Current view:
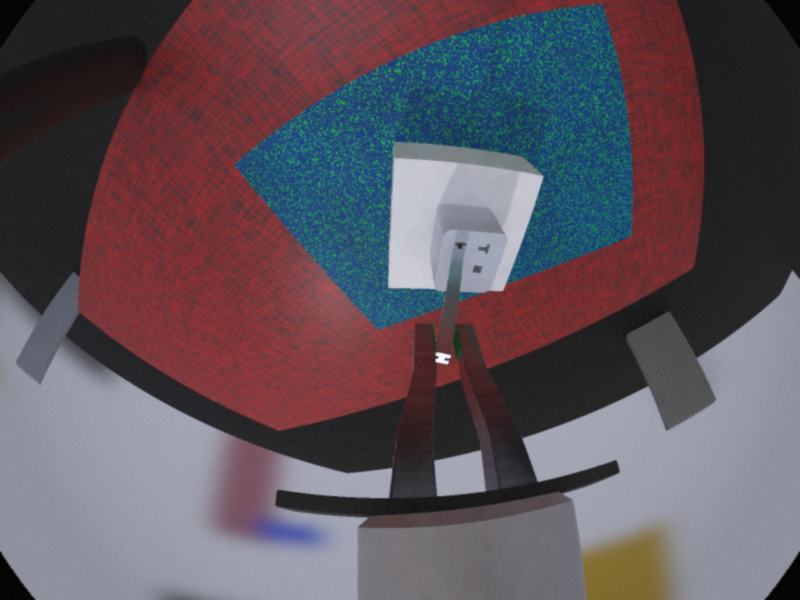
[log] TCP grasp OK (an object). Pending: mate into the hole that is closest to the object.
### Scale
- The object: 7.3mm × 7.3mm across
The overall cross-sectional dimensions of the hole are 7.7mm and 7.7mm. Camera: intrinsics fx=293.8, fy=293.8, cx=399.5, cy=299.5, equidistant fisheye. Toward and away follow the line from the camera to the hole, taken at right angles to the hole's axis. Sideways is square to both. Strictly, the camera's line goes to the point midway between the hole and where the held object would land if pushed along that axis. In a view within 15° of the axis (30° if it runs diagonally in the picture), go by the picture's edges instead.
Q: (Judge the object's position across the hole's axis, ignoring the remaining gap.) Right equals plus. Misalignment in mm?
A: -2.4 mm
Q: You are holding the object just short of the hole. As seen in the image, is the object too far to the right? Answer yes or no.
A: No
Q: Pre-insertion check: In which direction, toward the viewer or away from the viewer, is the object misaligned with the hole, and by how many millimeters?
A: Away from the viewer, 1.3 mm
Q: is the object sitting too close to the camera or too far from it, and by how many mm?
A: too far from the camera, 1.3 mm
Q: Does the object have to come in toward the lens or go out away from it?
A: in
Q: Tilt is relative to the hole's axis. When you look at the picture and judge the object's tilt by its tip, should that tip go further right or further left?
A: The tip should go further left.
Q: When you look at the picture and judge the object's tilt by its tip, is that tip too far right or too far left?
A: The tip is too far right.
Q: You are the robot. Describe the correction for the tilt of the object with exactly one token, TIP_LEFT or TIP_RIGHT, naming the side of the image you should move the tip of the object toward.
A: TIP_LEFT
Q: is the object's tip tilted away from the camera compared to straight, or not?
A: yes
